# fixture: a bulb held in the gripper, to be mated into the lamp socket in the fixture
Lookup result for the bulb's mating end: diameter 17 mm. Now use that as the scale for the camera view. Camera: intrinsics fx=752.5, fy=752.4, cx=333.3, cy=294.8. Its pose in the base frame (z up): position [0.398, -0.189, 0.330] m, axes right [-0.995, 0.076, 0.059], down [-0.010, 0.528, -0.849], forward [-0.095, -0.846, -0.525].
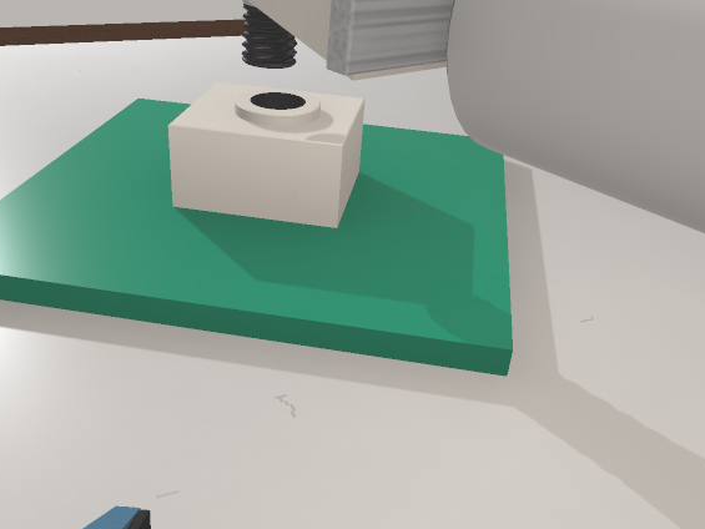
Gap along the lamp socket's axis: 12 mm
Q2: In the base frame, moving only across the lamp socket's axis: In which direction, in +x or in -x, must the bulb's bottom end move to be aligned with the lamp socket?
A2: -x
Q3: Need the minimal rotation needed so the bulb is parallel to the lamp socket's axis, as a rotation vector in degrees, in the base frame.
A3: [-1, 2, 0]
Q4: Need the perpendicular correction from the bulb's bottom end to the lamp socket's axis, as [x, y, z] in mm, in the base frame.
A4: [-3.0, 0.1, 0.0]
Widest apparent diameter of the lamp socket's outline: 56 px
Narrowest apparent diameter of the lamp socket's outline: 17 px
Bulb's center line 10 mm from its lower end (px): [270, 28]
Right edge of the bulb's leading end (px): [294, 63]
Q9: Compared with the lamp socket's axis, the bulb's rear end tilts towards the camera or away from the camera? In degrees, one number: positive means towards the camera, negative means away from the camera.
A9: -1
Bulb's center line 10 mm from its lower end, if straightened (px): [269, 28]
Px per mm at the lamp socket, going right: 3.2
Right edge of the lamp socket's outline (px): [305, 101]
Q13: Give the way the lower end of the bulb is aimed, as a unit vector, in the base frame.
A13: [0.03, 0.02, -1.00]
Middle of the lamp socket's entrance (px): [277, 100]
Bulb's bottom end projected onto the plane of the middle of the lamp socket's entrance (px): [268, 100]
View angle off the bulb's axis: 77°
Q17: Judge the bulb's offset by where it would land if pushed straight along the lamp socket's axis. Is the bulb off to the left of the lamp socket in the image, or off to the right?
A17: It's off to the left.
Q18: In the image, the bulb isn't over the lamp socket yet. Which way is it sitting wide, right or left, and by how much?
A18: Left, 3 mm
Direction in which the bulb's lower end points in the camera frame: [-0.08, 0.86, 0.50]
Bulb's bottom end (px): [268, 62]
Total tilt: 2°
